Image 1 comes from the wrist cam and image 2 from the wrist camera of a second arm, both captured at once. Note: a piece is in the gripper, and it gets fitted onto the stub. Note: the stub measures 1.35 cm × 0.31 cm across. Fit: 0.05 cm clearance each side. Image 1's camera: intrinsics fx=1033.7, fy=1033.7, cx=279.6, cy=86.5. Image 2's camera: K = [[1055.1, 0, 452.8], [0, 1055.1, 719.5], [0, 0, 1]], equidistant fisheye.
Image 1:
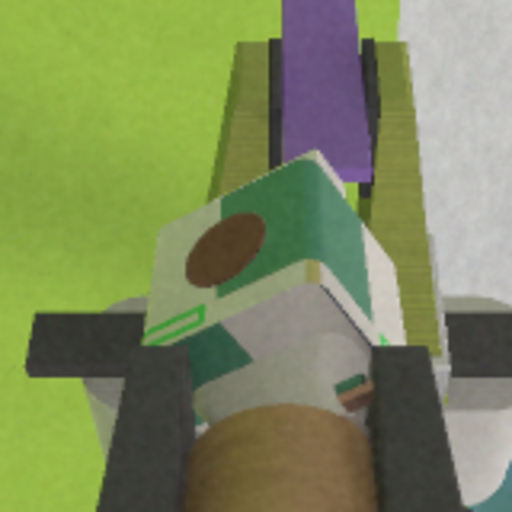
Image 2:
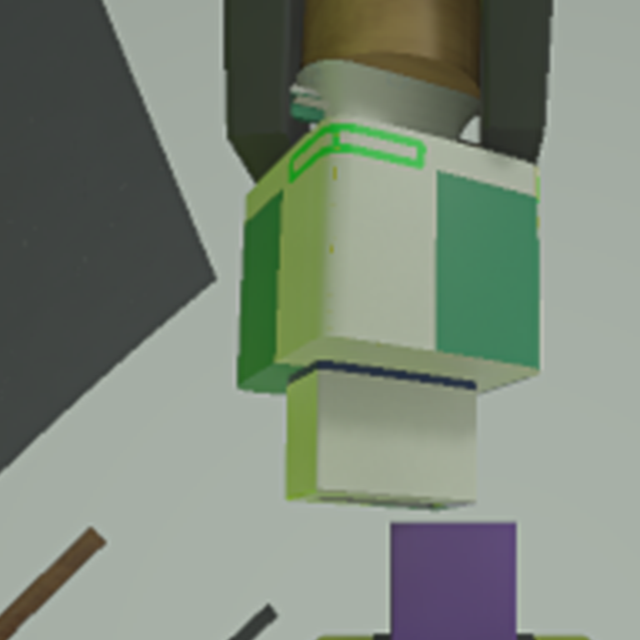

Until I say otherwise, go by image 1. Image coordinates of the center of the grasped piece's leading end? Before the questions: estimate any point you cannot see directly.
x=277, y=193

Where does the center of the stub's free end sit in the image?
x=327, y=175

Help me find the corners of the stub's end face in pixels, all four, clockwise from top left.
x=282, y=168, x=372, y=168, x=371, y=182, x=282, y=182

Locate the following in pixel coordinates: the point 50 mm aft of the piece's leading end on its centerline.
x=279, y=476

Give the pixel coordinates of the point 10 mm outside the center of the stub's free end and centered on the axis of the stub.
x=329, y=223

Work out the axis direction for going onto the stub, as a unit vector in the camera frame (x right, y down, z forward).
[0.00, -0.63, 0.78]

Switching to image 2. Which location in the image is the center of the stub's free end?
x=453, y=520

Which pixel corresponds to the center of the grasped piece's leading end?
x=381, y=502

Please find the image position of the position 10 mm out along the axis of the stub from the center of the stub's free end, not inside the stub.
x=453, y=428

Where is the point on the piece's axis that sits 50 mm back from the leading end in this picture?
x=390, y=83

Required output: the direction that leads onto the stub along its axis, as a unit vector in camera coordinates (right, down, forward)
[0.00, 0.98, 0.19]

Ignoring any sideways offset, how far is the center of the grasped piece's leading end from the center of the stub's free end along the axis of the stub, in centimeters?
0.20 cm

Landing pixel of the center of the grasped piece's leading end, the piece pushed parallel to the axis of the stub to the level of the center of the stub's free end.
x=381, y=521

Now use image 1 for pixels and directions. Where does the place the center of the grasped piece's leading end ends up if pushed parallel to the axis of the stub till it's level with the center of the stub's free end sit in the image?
x=277, y=184

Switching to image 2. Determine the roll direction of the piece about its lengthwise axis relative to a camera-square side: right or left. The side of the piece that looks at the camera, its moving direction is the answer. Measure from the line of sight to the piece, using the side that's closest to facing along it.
right

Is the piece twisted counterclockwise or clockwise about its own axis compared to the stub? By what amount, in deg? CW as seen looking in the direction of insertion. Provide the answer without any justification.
counterclockwise, 32°

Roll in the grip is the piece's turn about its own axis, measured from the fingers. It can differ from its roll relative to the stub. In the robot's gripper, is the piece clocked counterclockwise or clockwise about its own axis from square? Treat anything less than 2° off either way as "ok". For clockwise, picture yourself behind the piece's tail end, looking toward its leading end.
counterclockwise

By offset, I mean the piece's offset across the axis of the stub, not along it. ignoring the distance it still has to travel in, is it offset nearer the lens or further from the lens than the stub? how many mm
nearer the lens, 1.5 mm

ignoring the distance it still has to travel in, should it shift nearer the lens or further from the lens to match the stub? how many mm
further from the lens, 1.5 mm

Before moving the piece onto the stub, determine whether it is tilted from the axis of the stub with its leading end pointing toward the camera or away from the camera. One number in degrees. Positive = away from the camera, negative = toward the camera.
-6

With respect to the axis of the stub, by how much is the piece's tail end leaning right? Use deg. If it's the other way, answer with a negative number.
1
